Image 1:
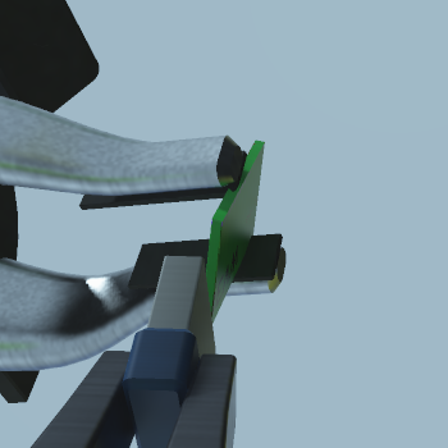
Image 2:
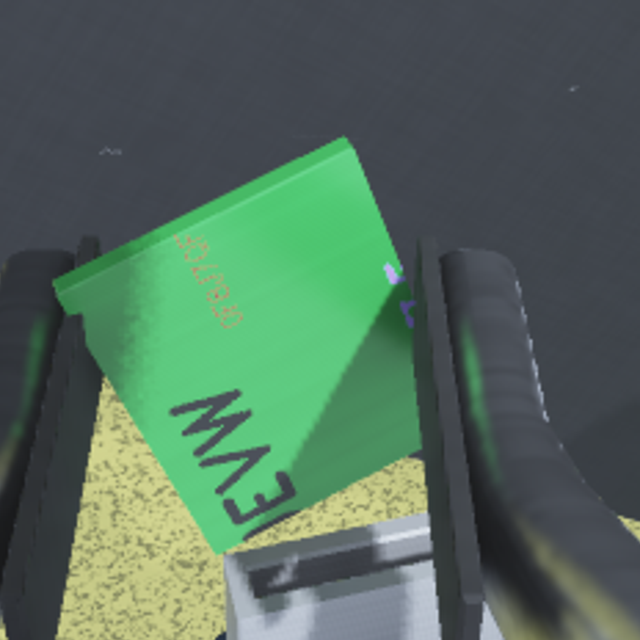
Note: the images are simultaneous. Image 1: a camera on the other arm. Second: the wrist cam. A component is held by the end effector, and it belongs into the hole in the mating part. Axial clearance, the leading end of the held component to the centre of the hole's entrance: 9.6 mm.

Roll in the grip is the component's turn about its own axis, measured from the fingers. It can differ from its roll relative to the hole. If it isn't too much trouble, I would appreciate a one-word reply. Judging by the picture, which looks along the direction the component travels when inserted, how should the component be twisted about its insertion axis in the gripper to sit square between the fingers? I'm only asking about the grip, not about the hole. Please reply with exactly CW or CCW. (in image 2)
CW

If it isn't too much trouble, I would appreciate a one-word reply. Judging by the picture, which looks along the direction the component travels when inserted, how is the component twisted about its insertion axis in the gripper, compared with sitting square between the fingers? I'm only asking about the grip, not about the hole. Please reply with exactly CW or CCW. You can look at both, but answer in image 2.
CCW

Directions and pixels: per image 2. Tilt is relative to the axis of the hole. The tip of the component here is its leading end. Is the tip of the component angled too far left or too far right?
Too far right

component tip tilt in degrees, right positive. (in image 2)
20.1

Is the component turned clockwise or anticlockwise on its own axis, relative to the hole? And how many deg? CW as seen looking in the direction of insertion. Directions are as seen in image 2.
5.3 degrees anticlockwise

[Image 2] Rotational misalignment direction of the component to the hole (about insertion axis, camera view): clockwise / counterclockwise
counterclockwise

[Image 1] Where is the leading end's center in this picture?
(211, 275)

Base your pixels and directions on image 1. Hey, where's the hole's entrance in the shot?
(191, 306)

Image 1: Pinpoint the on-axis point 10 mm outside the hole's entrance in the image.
(201, 259)

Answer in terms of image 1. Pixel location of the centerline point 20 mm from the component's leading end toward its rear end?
(239, 217)

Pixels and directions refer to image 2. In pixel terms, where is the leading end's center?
(338, 483)

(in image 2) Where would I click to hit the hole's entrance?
(383, 553)

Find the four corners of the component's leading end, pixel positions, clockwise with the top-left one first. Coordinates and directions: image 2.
(211, 539), (455, 411), (465, 427), (217, 557)

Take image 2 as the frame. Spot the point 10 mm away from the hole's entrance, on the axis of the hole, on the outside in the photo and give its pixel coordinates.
(389, 485)

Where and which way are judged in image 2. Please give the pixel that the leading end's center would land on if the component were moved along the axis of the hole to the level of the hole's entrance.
(334, 549)

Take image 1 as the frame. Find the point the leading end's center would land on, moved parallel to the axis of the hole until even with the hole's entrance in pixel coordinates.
(202, 320)

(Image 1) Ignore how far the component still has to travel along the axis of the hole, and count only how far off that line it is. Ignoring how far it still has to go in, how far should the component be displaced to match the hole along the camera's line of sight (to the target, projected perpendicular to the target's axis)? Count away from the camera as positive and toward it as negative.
-3.8 mm

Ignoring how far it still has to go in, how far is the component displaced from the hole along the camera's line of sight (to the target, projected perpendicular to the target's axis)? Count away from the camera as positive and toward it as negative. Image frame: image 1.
+3.8 mm
